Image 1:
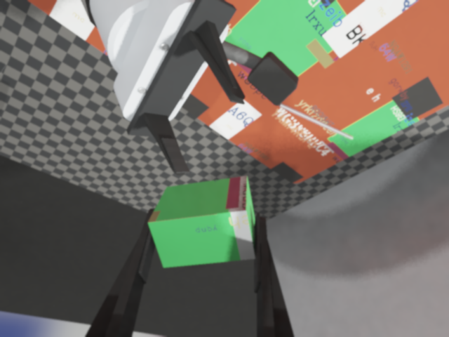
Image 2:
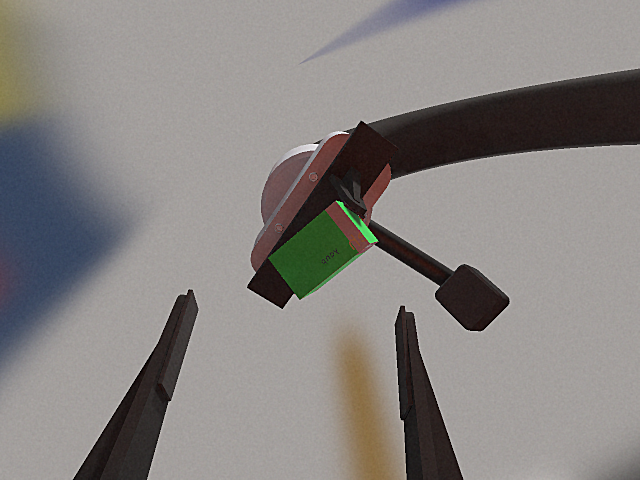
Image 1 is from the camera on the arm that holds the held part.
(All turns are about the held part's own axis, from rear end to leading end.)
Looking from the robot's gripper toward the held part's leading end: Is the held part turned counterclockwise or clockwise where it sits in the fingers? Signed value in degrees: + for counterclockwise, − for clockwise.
14
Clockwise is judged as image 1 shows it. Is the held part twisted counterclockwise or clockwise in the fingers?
counterclockwise
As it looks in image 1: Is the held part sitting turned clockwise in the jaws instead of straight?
no
